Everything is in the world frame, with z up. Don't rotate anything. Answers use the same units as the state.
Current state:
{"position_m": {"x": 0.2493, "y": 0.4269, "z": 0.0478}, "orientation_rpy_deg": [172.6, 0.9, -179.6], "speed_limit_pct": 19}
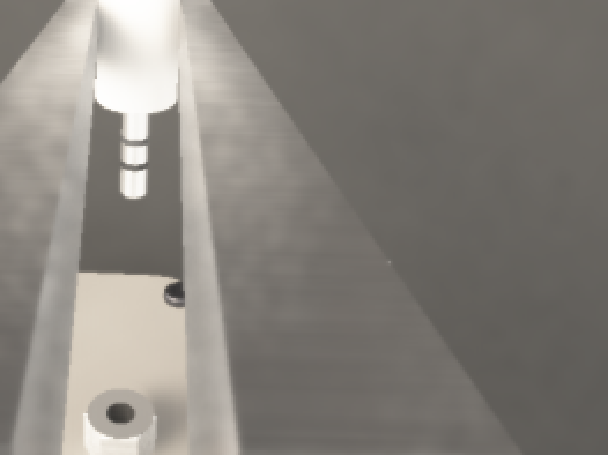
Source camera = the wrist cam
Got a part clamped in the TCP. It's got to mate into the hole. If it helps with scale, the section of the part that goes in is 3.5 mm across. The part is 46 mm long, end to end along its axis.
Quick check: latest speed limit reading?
19%

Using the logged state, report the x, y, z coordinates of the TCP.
{"x": 0.2493, "y": 0.4269, "z": 0.0478}

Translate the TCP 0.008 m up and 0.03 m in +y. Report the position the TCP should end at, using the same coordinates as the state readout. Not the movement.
{"x": 0.2493, "y": 0.4569, "z": 0.0558}
